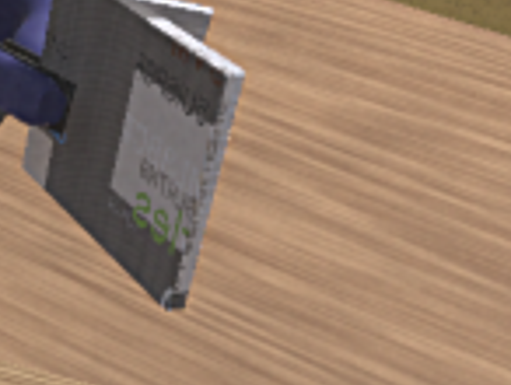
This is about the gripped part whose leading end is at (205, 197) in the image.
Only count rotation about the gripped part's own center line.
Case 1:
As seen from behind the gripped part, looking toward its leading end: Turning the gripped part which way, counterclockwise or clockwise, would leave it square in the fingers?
Counterclockwise
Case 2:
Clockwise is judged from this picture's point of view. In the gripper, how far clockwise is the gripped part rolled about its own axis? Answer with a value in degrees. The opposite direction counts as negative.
-10
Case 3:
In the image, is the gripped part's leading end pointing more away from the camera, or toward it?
Toward
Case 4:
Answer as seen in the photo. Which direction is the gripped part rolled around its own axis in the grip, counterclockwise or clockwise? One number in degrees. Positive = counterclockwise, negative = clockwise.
+10
